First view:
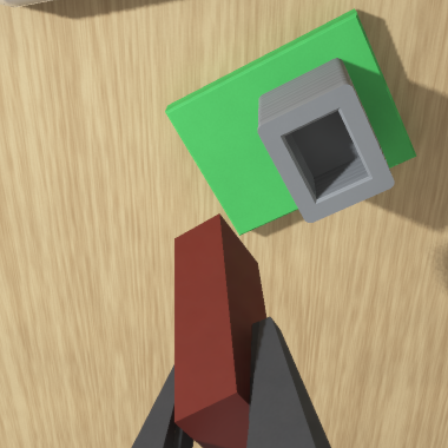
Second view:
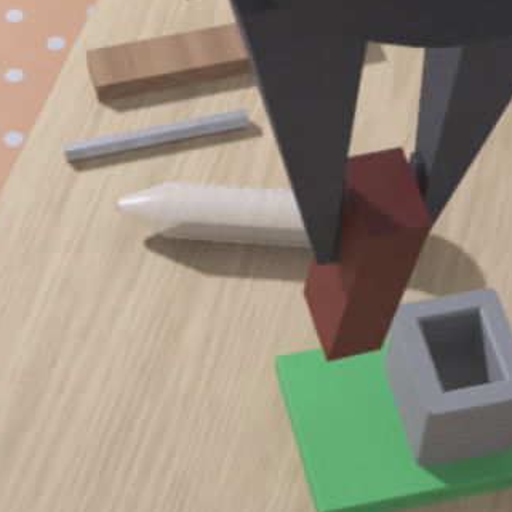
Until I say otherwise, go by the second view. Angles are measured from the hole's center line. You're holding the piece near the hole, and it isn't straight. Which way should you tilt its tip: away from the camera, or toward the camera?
toward
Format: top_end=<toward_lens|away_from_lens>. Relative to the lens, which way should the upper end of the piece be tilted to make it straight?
top_end=away_from_lens
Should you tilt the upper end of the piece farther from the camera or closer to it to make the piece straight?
farther
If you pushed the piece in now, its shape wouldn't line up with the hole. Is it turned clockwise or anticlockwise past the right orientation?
It's turned anticlockwise past it.
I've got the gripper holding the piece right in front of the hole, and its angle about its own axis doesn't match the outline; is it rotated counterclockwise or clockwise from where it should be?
It's rotated 4° counterclockwise from where it should be.
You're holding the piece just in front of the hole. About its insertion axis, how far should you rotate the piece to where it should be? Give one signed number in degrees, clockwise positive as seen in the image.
+4°
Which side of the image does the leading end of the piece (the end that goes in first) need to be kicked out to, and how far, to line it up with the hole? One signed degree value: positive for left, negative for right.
-6°
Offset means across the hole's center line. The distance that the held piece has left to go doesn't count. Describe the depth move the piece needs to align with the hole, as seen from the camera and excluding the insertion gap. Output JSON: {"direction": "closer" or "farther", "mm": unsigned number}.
{"direction": "farther", "mm": 17.9}
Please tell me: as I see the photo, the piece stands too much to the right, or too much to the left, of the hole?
Too much to the left
